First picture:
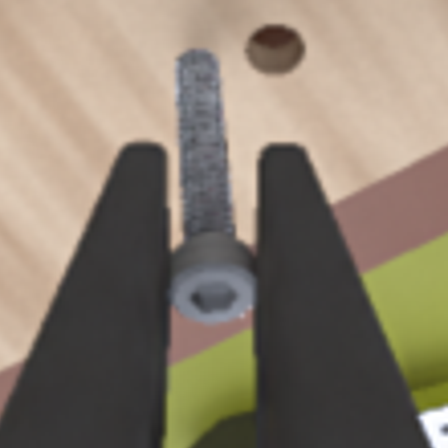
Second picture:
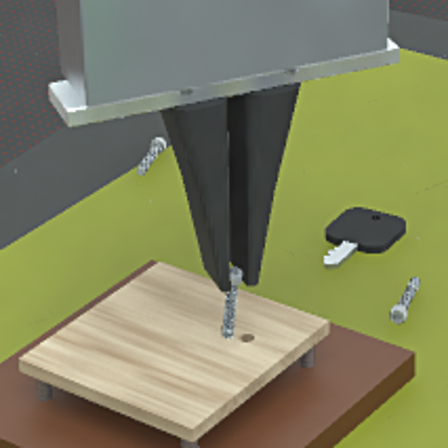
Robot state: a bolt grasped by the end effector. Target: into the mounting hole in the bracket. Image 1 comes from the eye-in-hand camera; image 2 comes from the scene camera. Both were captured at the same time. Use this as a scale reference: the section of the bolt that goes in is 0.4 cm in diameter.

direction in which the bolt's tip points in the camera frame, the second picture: [-0.04, 0.83, 0.56]
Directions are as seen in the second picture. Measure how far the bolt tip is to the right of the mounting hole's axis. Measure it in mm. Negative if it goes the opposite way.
-6
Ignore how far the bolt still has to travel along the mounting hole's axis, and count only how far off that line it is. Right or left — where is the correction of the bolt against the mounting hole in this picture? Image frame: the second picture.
Right
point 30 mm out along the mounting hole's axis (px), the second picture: x=244, y=259
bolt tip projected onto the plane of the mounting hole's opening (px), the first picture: x=197, y=49
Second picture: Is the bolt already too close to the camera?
Yes
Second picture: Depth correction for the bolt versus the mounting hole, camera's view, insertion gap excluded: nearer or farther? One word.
farther
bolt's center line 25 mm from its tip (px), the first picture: x=212, y=284
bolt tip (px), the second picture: x=227, y=335
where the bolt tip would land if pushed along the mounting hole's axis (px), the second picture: x=227, y=342
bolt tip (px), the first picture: x=196, y=65
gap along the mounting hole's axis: 3 mm
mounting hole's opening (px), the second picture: x=246, y=337
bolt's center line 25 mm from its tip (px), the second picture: x=233, y=274
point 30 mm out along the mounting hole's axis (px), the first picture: x=291, y=269
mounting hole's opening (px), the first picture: x=275, y=50
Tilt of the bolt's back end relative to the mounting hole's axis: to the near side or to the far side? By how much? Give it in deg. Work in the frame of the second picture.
near side, 6°
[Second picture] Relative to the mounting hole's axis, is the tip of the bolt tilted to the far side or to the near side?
far side
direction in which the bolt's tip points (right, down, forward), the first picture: [-0.05, -0.63, 0.78]
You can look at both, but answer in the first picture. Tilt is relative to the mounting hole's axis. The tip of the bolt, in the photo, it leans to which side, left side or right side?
left
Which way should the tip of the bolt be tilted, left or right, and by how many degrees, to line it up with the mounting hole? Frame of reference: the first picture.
Right, 3 degrees
